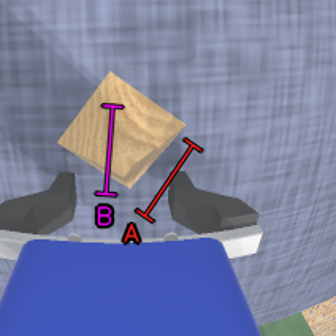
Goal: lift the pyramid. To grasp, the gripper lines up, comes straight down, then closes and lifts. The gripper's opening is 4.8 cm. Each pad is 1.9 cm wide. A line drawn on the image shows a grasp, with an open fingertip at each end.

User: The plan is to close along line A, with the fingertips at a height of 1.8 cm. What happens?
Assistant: The fingers miss it, and close on air.
